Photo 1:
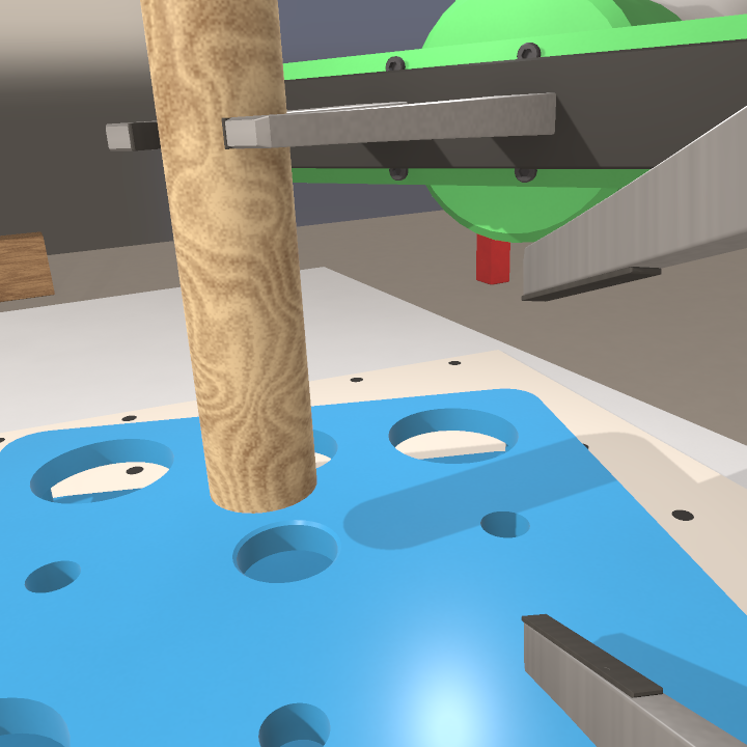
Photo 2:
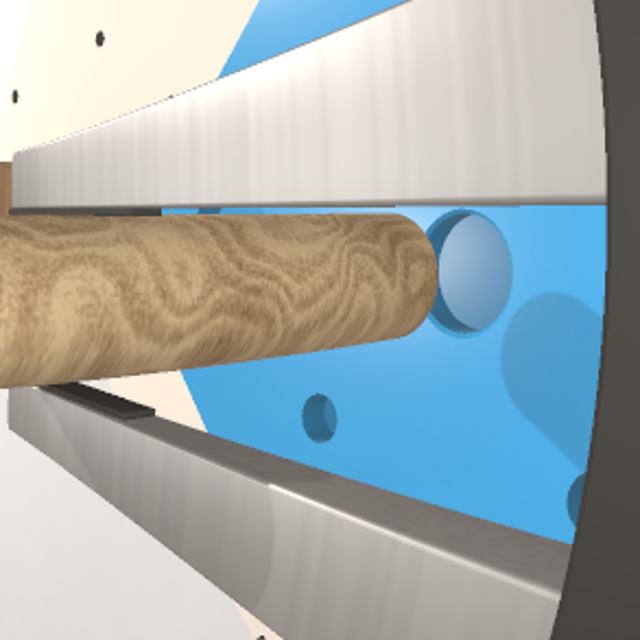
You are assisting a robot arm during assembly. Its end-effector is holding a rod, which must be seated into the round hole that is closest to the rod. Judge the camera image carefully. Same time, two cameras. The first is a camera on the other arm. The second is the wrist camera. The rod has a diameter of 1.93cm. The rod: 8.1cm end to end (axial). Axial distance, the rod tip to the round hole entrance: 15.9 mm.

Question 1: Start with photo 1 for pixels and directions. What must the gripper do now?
Shift the rod 3 mm right and 2 mm farther from the camera. Then guide it straight in.
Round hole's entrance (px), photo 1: (287,549)
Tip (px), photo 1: (264,485)
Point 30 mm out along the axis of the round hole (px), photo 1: (272,406)
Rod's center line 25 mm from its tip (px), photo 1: (249,355)
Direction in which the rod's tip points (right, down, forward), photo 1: [0.05, 0.94, 0.34]
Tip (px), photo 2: (389,276)
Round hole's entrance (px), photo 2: (462,273)
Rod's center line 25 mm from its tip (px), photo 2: (281,285)
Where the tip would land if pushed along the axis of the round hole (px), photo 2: (443,270)
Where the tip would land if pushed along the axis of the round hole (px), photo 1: (272,559)
